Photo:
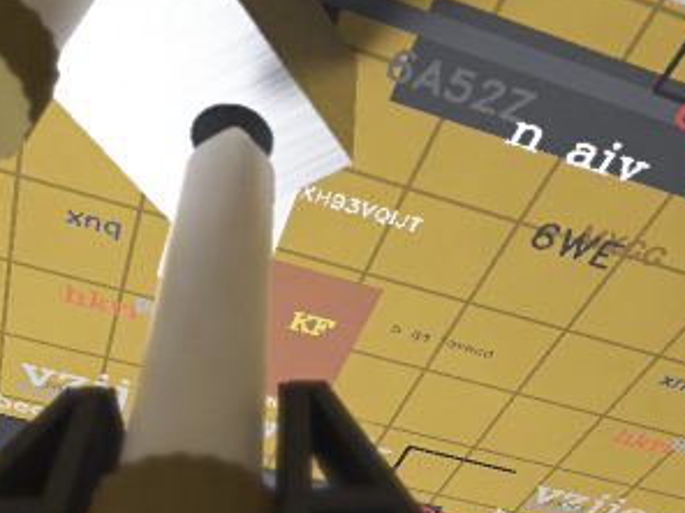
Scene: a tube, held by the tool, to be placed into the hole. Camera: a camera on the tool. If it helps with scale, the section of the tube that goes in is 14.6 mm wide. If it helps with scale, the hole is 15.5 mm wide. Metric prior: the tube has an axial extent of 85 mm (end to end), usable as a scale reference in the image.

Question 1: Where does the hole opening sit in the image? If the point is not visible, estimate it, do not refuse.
(231, 139)
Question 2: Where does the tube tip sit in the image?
(235, 136)
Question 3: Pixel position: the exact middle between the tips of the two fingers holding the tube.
(202, 417)
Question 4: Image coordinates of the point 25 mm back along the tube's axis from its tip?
(224, 221)
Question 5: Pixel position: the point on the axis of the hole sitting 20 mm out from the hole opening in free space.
(214, 206)
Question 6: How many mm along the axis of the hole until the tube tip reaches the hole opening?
7 mm
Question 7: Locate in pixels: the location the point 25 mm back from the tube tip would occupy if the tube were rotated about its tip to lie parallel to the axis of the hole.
(211, 228)
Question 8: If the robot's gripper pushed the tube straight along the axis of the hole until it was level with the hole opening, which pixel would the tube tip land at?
(240, 114)
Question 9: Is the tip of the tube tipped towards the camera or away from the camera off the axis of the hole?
Away
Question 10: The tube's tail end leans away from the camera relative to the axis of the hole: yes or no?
No
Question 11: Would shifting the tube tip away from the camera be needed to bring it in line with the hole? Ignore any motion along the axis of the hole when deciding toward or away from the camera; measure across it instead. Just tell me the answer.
Yes
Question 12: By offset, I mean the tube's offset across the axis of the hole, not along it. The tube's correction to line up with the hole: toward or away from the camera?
Away
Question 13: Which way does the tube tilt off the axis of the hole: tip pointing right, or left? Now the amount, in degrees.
Left, 4 degrees
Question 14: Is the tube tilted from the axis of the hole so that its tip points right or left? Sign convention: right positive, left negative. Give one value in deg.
-4
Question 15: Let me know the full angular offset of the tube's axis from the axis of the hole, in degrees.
6 degrees
